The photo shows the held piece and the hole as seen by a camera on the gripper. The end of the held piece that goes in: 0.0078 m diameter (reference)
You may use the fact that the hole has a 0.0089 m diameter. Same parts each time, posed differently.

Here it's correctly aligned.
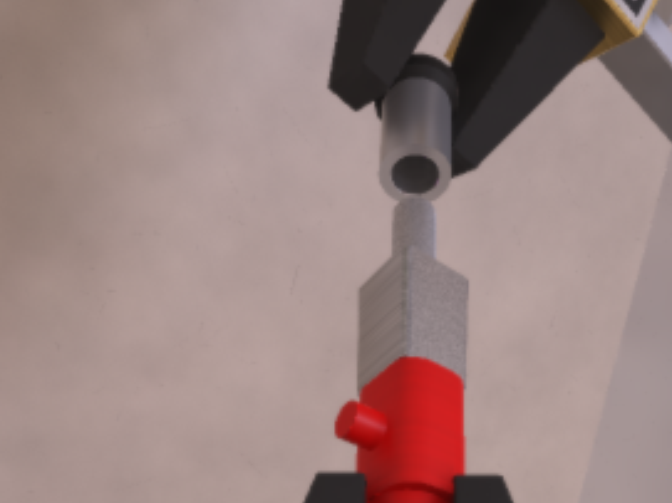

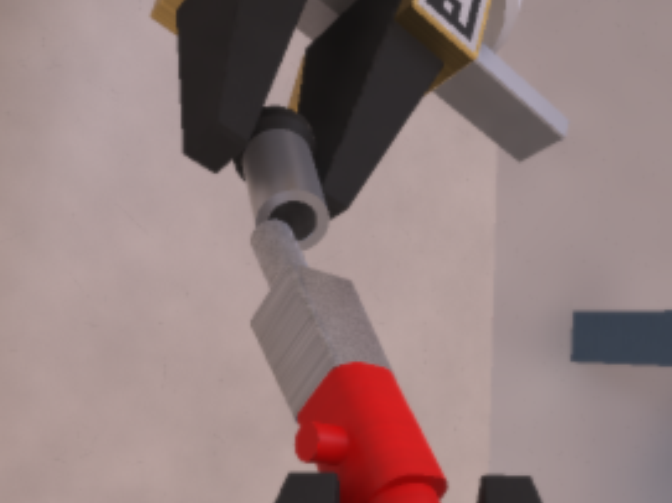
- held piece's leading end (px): (270, 237)
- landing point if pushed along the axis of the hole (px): (268, 227)
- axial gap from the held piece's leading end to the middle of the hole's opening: 2.6 mm

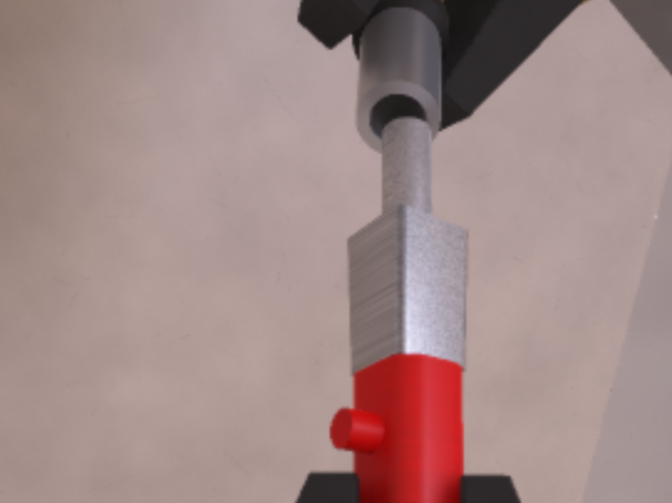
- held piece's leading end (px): (406, 131)
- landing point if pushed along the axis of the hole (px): (407, 126)
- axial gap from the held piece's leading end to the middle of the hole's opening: 1.4 mm

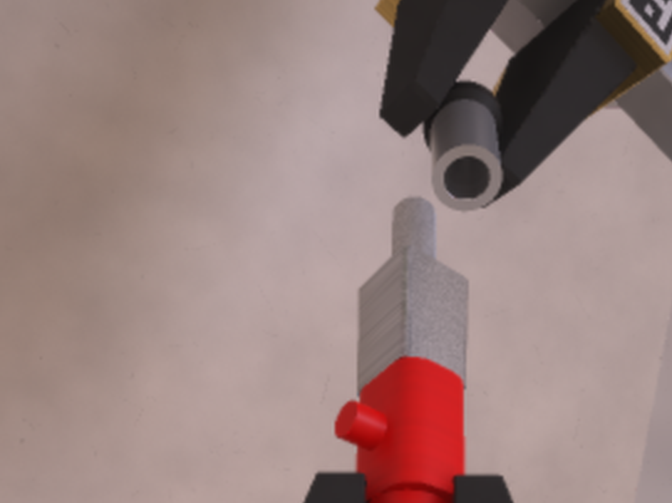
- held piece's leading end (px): (414, 213)
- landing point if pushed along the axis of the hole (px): (414, 169)
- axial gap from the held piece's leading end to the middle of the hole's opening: 15.6 mm

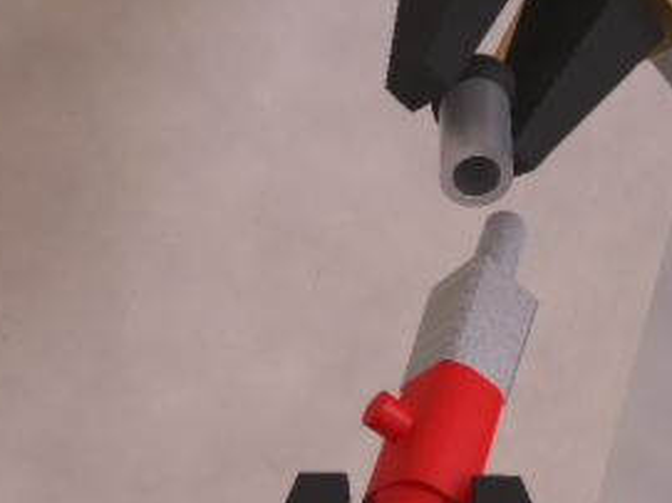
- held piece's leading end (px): (506, 227)
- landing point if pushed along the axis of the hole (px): (504, 188)
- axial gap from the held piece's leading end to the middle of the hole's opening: 10.2 mm

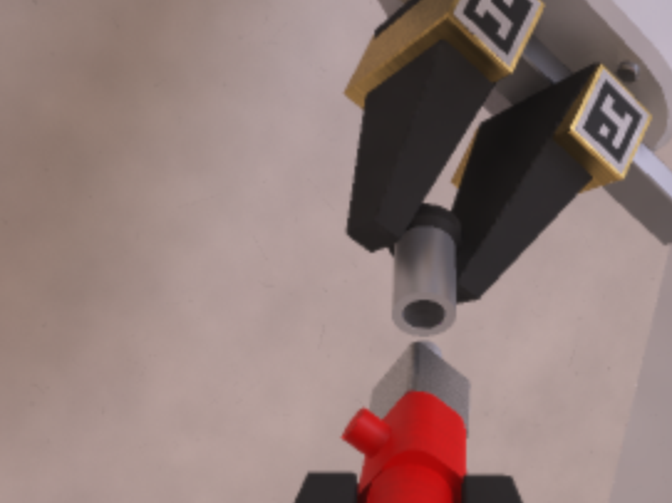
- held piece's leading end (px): (423, 357)
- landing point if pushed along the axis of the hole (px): (423, 321)
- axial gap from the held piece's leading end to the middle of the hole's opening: 9.8 mm

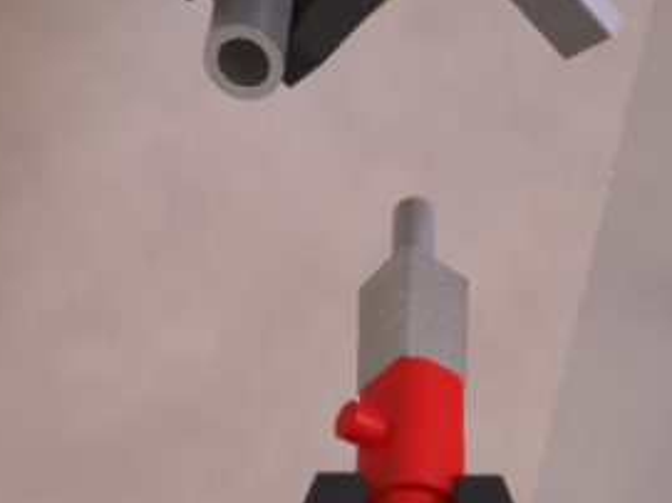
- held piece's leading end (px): (414, 213)
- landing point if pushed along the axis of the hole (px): (415, 159)
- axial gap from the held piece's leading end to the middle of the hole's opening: 14.4 mm
